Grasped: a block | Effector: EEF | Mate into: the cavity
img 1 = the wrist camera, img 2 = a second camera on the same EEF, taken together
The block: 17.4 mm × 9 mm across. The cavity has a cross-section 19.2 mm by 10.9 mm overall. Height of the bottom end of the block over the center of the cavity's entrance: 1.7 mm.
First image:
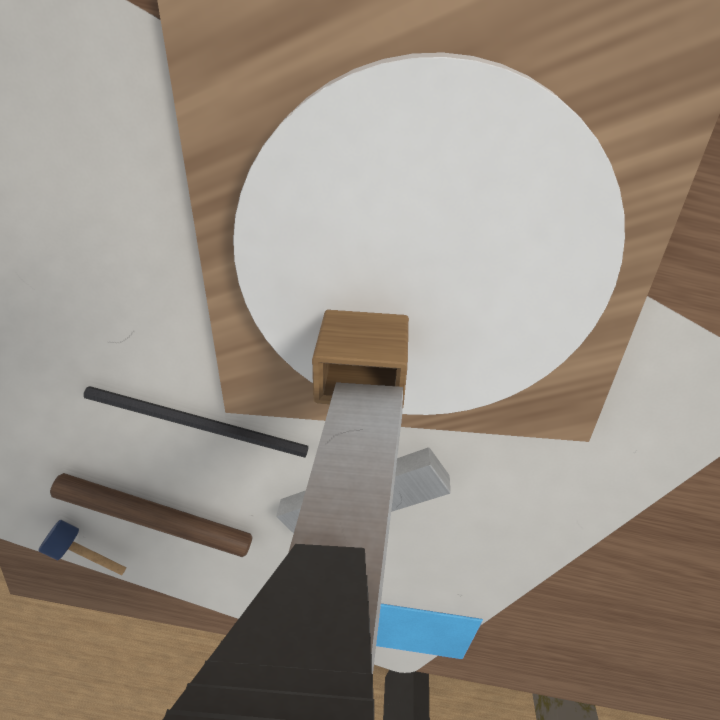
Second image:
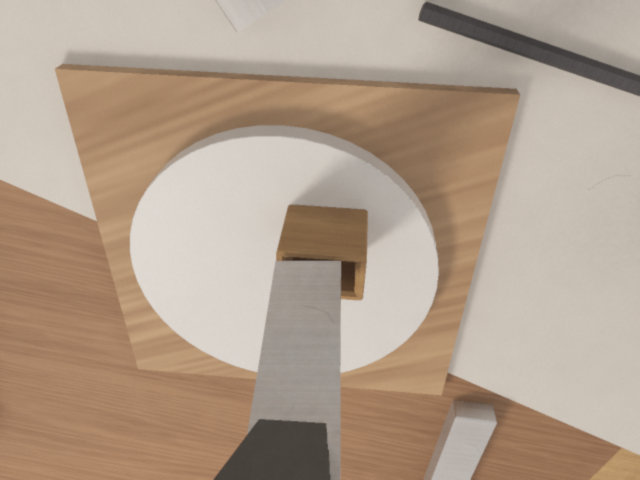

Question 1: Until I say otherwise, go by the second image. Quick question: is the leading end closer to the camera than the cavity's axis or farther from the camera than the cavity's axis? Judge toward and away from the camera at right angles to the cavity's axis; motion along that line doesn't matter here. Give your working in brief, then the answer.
The second image: leading end at (308, 273), cavity at (320, 277)
The first image: leading end at (369, 397), cavity at (358, 384)
Let g be the gap along the axis, d the offset away from the second image's camera, and s the offset to the right in the second image
s ≈ -3.3 mm
In the second image it looks -0.7 mm out along the axis: 0.65 g + 0.76 d + 0.01 s = -0.7
In the first image it looks 2.8 mm out along the axis: 0.63 g - 0.77 d - 0.01 s = 2.8
Solving: g = 1.6 mm, d = -2.3 mm
Answer: Closer
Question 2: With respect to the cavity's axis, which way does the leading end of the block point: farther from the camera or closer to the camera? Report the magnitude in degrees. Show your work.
Leading end at (308, 273)
30 mm back along its center line: (301, 359)
If it were straight, that would be at (294, 359)
The difference has a component of 0.1 px closer to the camera
At about 2.95 px/mm, that's 0.1 / 2.95 = 0.0 mm
Its tail end leans asin(0.0 / 30) = 0° that way
Answer: 0°
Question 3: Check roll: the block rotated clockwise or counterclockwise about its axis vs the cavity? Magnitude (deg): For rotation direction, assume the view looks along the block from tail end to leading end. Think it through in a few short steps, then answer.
Across its leading end, its midline runs from (278, 273) to (339, 273)
Matched to the cavity, that would run from (278, 271) to (339, 274)
So it's rolled about 3° counterclockwise
Answer: Counterclockwise, 3°
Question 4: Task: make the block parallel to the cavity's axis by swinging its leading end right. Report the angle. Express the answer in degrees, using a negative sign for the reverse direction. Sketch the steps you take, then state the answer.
Leading end at (308, 273)
30 mm back along its center line: (301, 359)
If it were straight, that would be at (294, 359)
The difference has a component of 7.1 px right
At about 4.46 px/mm, that's 7.1 / 4.46 = 1.6 mm
Its tail end leans asin(1.6 / 30) = 3° that way, so its leading end points left
Answer: 3
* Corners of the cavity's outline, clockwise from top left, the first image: (322, 365), (396, 370), (393, 403), (322, 397)
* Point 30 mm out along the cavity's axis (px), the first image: (346, 471)
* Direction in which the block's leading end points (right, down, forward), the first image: [0.14, -0.58, 0.80]
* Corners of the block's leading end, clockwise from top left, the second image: (277, 261), (339, 261), (339, 284), (279, 284)
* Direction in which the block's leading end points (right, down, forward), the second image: [0.03, -0.60, 0.80]
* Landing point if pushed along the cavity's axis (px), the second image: (309, 269)
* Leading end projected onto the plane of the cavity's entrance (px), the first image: (370, 392)
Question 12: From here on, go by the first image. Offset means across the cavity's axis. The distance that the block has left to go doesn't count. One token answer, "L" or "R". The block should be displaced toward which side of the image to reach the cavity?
L
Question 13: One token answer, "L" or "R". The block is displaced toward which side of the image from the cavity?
R
